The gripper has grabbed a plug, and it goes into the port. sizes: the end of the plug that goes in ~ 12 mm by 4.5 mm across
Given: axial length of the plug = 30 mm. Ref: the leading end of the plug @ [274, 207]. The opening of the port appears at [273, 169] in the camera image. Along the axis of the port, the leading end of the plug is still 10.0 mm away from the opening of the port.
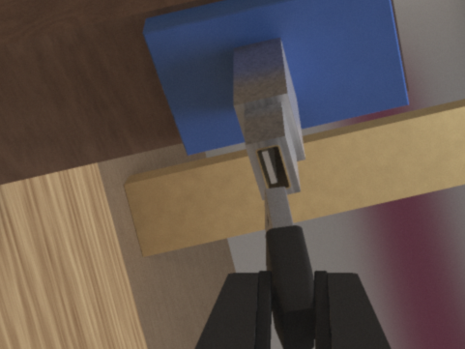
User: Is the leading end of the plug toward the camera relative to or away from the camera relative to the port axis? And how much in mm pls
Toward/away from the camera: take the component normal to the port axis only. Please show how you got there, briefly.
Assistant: Leading end at [274, 207], port at [273, 169]
Gap along the axis ≈ 10.0 mm
Pushed straight in, it lands at [272, 176]
Its miss has a component of 7.1 px away from the camera
Scale that way ≈ 3.42 px/mm
Offset = 7.1 / 3.42 = 2.1 mm
=> 2.1 mm away
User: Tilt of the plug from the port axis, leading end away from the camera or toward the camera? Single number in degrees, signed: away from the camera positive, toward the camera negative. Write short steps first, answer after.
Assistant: Leading end at [274, 207]
20 mm back along its center line: [290, 285]
If it were straight, that would be at [280, 283]
The difference has a component of 2.8 px away from the camera
At about 3.74 px/mm, that's 2.8 / 3.74 = 0.7 mm
Its back end leans asin(0.7 / 20) = 2° that way, so its leading end points toward the camera
=> -2
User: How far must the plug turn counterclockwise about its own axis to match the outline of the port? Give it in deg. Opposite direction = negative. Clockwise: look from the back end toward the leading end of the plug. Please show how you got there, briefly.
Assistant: Across its leading end, its midline runs from [264, 209] to [285, 206]
Matched to the port, that would run from [264, 210] to [284, 204]
So it's rolled about 12° clockwise
=> 12
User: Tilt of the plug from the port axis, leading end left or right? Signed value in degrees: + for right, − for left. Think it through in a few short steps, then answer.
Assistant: Leading end at [274, 207]
20 mm back along its center line: [290, 285]
If it were straight, that would be at [280, 283]
The difference has a component of 9.2 px right
At about 5.24 px/mm, that's 9.2 / 5.24 = 1.8 mm
Its back end leans asin(1.8 / 20) = 5° that way, so its leading end points left
=> -5
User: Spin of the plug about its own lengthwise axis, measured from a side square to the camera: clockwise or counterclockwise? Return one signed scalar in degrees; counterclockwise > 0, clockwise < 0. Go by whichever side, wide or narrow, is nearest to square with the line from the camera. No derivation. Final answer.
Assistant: -8
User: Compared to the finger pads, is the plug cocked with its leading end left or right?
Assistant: Left
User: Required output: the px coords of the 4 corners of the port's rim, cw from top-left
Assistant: [256, 150], [277, 145], [289, 186], [269, 191]
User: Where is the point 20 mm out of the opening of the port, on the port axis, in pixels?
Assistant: [279, 235]
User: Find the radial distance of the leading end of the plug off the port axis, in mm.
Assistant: 2.1
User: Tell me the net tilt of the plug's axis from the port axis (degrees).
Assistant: 5
